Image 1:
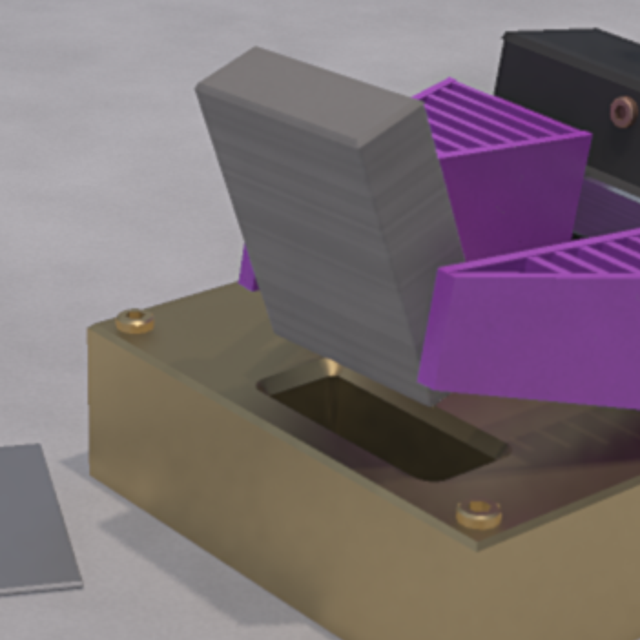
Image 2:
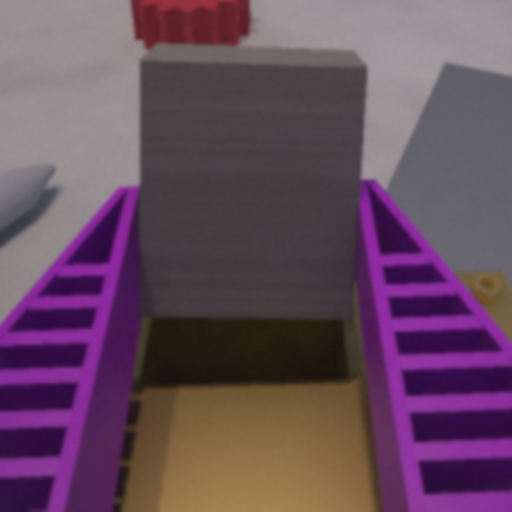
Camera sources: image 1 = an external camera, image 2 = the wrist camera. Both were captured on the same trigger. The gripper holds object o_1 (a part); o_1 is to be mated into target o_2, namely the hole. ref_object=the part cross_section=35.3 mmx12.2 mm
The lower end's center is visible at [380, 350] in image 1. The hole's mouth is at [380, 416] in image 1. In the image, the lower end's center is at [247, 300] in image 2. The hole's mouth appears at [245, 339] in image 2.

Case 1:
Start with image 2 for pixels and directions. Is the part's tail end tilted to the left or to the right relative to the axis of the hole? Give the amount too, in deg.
4° right
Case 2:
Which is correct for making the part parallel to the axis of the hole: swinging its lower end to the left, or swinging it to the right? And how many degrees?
4° right
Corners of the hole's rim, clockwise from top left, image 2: [150, 309], [342, 305], [350, 372], [136, 378]
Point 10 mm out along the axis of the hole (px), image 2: [244, 302]
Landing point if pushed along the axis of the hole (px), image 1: [377, 415]
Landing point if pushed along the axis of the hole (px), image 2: [249, 339]
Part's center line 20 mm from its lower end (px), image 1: [347, 237]
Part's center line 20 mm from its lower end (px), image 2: [251, 192]
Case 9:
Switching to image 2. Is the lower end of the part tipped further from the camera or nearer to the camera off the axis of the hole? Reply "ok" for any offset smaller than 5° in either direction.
Nearer
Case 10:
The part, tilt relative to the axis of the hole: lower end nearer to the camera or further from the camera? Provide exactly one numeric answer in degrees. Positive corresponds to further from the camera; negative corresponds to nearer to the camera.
-19
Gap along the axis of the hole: 10.5 mm
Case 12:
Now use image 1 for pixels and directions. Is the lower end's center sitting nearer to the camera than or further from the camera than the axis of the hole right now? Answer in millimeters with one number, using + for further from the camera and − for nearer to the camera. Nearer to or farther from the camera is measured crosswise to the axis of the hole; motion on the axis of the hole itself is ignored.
0.4
